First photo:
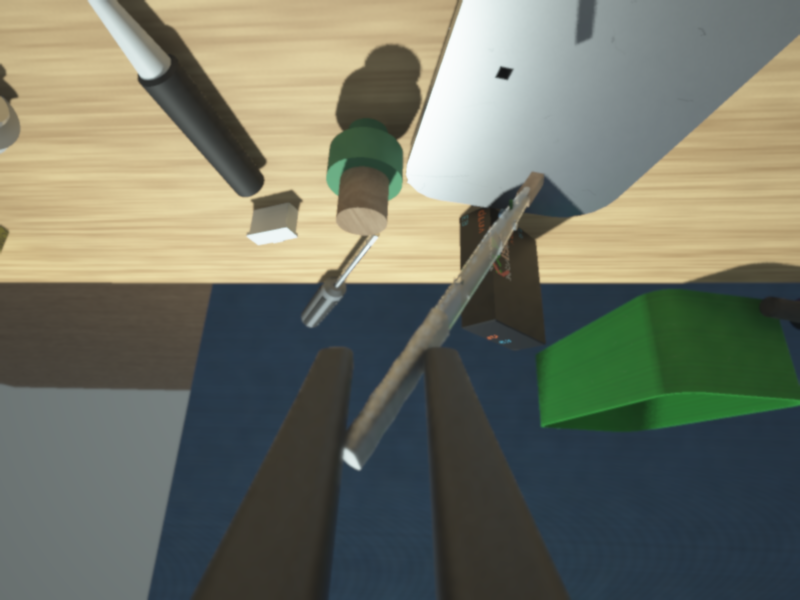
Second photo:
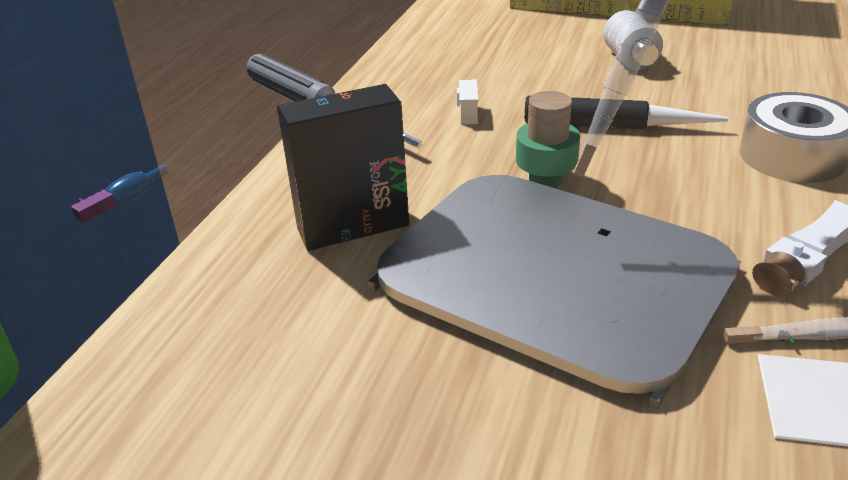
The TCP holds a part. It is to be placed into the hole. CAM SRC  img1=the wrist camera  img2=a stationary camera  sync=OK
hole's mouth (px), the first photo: [504, 73]
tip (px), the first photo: [537, 177]
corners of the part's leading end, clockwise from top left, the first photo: [532, 171], [544, 173], [543, 184], [531, 181]
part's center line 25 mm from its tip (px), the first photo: [503, 229]
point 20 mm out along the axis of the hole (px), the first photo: [508, 126]
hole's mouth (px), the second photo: [604, 232]
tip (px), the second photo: [578, 175]
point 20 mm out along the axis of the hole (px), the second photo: [609, 187]
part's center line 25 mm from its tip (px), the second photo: [607, 108]
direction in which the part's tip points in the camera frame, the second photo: [-0.37, 0.91, 0.21]
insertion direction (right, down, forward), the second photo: [0.04, 0.81, 0.59]
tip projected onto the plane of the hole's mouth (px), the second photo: [572, 241]
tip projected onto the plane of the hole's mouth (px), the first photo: [529, 100]
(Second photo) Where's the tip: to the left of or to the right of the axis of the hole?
left
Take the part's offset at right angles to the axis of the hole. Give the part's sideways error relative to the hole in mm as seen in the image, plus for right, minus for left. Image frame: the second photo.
-11.3 mm
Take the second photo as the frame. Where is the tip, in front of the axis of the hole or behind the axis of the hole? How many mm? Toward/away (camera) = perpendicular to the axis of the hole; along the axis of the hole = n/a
8.1 mm in front
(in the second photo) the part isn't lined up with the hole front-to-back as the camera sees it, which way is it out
forward, toward the camera
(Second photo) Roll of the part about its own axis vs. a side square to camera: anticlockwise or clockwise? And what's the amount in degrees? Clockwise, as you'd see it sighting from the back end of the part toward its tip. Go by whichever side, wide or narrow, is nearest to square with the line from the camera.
Can't tell exactly from this view: somewhere between 28° clockwise and 15° anticlockwise. A closer look or another angle would help.
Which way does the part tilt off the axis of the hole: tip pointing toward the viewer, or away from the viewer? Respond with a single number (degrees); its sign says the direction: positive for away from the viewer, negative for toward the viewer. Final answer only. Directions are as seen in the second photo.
-28
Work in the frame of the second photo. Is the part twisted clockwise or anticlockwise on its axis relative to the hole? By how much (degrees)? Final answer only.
25° anticlockwise
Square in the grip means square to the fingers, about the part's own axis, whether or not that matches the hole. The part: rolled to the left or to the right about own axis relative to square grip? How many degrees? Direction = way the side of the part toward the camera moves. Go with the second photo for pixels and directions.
8° right
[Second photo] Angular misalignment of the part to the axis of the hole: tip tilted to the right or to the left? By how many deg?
18° left
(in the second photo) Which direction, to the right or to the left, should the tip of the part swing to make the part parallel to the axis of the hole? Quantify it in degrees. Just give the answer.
18° right
